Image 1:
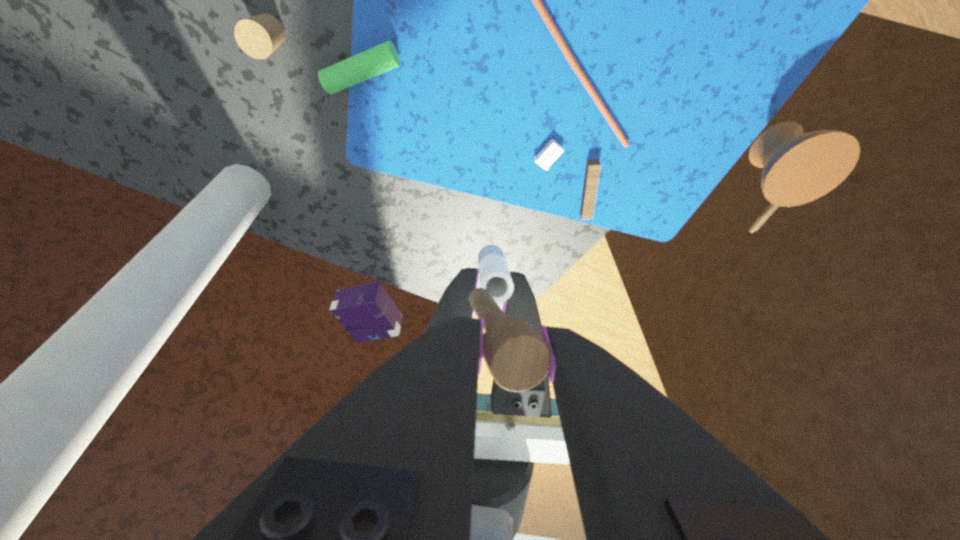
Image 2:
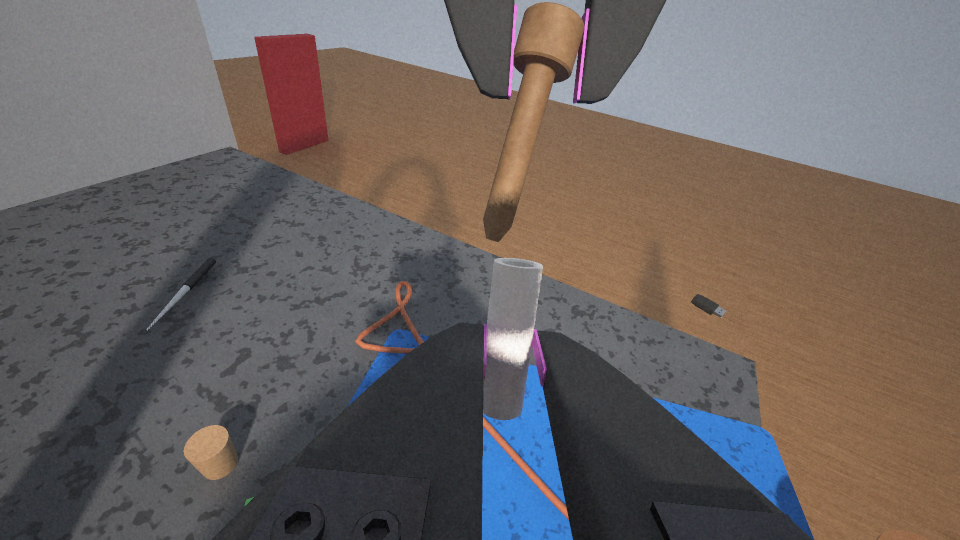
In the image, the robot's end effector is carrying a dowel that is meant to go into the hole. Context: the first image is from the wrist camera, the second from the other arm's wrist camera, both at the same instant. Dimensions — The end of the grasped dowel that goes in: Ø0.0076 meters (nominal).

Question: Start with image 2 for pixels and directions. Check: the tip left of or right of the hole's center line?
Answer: Left
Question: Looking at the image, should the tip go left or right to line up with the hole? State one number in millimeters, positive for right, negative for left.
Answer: +7.4
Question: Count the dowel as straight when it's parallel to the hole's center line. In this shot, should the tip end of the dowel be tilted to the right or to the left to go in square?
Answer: It should be tilted to the right.
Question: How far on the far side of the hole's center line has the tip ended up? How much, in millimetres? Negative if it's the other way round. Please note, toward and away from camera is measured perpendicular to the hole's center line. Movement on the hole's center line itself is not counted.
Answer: -1.7
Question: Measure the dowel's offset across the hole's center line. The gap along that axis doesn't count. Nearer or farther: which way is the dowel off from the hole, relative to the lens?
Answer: Nearer
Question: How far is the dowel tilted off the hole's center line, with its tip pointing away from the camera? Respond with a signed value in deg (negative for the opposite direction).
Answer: -6
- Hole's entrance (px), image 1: [496, 287]
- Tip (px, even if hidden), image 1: [476, 294]
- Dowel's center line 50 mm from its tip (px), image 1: [516, 355]
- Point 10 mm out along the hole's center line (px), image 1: [498, 297]
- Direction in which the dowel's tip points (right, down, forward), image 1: [-0.20, -0.23, 0.95]
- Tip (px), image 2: [492, 240]
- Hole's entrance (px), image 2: [518, 262]
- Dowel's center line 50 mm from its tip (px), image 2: [549, 38]
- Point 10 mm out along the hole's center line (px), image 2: [523, 224]
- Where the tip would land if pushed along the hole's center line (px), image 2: [490, 260]
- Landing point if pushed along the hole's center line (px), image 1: [476, 288]
